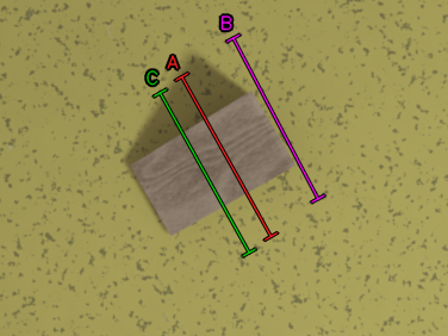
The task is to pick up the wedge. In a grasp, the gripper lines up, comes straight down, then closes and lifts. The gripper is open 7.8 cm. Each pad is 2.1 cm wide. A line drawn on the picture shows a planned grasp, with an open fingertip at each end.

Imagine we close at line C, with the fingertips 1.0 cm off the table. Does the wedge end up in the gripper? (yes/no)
yes
